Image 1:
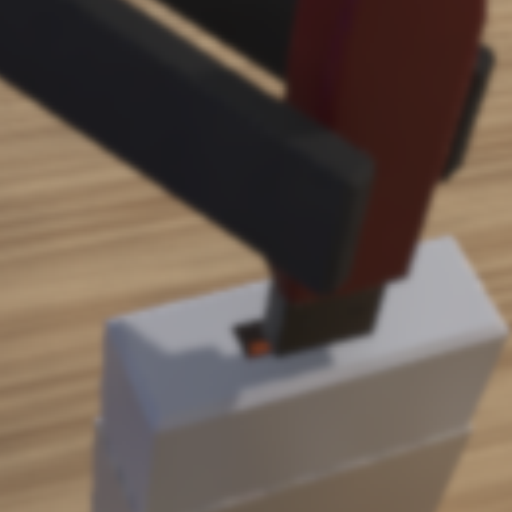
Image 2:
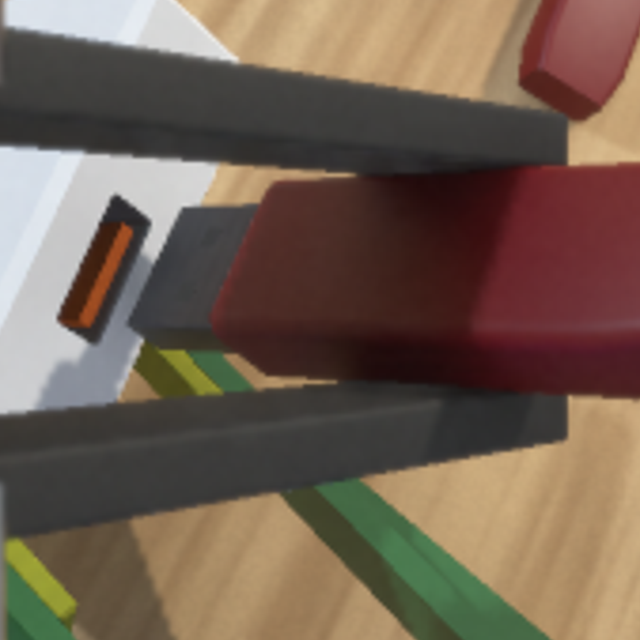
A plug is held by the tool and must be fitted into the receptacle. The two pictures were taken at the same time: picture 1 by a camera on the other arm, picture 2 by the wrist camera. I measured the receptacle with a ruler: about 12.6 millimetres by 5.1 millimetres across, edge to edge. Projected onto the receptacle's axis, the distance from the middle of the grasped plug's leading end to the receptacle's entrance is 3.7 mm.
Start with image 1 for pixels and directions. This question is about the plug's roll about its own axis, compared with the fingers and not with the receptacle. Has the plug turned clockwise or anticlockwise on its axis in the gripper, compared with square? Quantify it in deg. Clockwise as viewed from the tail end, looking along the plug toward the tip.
clockwise, 31.3 degrees
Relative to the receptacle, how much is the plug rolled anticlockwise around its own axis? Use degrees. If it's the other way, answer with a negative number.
-2.0
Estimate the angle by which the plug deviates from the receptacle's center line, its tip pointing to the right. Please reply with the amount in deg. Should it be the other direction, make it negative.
+0.6
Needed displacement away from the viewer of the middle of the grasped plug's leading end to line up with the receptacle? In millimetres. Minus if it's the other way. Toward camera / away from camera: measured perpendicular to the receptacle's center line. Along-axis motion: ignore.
+2.3
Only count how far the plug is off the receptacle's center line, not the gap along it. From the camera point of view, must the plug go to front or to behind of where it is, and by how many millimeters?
To behind, 2.3 mm
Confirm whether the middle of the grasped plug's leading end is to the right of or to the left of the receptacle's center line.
right
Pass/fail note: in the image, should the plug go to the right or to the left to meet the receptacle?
To the left
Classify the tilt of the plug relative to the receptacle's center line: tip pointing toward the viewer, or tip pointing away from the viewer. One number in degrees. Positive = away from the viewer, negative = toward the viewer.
-0.6
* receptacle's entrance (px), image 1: (289, 329)
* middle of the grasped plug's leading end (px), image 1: (317, 332)
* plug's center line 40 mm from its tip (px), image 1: (382, 56)
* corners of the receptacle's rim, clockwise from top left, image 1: (229, 325), (330, 299), (348, 333), (246, 361)
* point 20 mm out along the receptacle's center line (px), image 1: (315, 212)
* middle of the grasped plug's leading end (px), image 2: (169, 277)
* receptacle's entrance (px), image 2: (105, 269)
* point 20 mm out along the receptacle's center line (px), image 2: (278, 271)
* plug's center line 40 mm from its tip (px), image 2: (562, 279)
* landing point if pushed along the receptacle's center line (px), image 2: (140, 277)
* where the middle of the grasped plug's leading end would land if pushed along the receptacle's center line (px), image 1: (312, 352)
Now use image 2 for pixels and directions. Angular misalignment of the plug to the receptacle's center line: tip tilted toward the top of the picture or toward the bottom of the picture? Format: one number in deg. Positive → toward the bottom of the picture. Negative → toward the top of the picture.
+0.3
